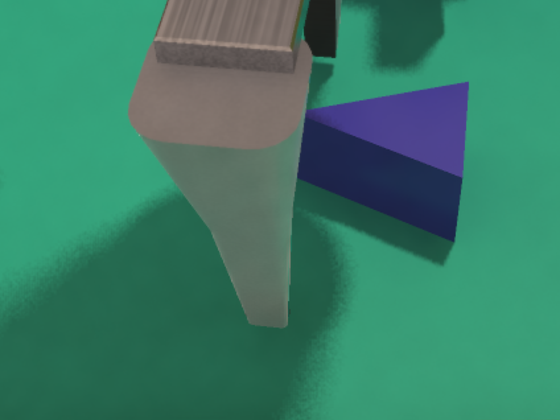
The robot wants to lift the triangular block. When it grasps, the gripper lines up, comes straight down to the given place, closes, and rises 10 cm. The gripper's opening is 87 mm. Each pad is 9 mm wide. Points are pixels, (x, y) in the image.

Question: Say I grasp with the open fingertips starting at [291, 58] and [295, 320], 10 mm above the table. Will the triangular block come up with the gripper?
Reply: Yes.
